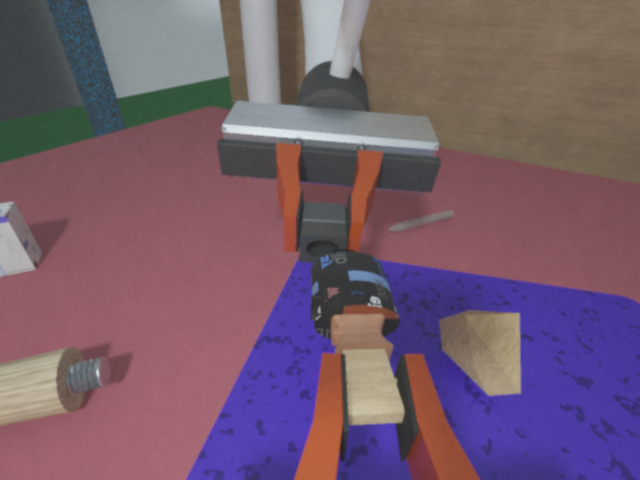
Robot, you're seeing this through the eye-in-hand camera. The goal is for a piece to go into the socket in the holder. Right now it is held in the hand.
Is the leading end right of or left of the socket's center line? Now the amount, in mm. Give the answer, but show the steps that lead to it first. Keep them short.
Leading end at (344, 257), socket at (322, 250)
Gap along the axis ≈ 3.1 mm
Pushed straight in, it lands at (344, 252)
Its miss has a component of 21.1 px right
Scale that way ≈ 2.38 px/mm
Offset = 21.1 / 2.38 = 8.9 mm
Answer: Right, 8.9 mm

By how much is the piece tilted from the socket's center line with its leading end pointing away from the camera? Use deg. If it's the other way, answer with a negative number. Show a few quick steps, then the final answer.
Leading end at (344, 257)
50 mm back along its center line: (364, 361)
If it were straight, that would be at (350, 372)
The difference has a component of 9.6 px closer to the camera
At about 1.64 px/mm, that's 9.6 / 1.64 = 5.9 mm
Its tail end leans asin(5.9 / 50) = 7° that way, so its leading end points farther from the camera
Answer: +7

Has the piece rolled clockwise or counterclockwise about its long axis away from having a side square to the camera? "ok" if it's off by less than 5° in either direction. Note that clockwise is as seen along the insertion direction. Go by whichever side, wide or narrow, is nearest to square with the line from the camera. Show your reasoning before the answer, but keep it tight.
Across its leading end, its midline runs from (330, 257) to (358, 257)
Square to the camera, that would run from (330, 260) to (358, 254)
So it's rolled about 14° clockwise
Answer: Clockwise

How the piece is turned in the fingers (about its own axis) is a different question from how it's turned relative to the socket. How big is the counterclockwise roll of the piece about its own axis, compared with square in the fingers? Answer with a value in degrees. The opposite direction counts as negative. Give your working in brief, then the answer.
Across its leading end, its midline runs from (330, 257) to (358, 257)
Square in the fingers, that would run from (330, 258) to (358, 256)
So it's rolled about 2° clockwise
Answer: -2

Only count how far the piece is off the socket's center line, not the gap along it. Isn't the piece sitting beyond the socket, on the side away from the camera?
Yes

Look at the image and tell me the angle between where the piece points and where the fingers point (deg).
7°
